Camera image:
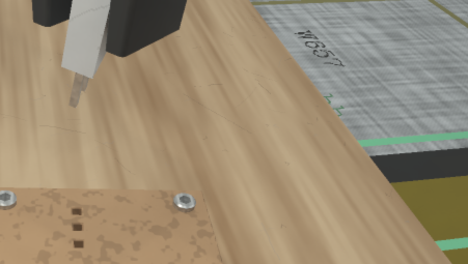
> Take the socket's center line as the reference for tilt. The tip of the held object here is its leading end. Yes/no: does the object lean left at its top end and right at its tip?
no
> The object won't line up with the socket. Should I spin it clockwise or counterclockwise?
Spin it 21° counterclockwise.
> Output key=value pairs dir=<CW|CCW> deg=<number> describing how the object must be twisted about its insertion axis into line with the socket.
dir=CCW deg=21
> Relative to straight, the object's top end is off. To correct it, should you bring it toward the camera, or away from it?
away
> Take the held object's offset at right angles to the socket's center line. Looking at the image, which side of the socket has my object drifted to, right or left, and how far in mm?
Left, 1.3 mm
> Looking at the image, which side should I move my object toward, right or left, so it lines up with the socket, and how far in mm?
Right, 1.3 mm
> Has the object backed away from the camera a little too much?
Yes
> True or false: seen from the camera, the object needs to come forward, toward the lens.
True
